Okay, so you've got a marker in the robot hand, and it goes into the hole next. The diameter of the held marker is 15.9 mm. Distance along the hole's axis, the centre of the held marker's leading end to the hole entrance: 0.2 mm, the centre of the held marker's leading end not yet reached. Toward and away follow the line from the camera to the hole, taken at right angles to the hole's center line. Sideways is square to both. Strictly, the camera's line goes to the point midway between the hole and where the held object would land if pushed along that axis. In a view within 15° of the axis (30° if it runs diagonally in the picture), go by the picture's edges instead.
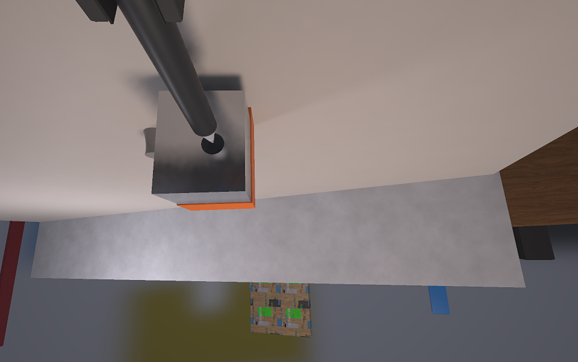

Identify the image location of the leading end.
[212, 141]

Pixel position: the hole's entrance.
[212, 143]

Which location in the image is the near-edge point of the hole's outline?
[218, 152]

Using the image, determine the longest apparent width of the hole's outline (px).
23 px

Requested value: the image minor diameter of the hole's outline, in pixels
21 px

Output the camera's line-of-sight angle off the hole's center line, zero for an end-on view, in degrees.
25 degrees

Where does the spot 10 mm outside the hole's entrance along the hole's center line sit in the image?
[209, 138]

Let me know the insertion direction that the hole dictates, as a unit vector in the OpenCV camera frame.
[-0.06, 0.21, 0.97]

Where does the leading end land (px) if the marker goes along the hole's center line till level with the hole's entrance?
[212, 142]

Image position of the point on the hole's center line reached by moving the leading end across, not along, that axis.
[212, 143]

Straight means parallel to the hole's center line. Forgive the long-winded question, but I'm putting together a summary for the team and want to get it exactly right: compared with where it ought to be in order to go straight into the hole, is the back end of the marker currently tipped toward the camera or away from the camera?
Away
